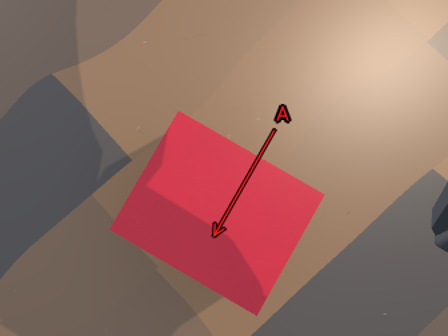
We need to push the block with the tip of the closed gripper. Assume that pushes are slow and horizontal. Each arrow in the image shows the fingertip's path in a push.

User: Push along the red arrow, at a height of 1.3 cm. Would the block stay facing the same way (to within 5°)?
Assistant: No
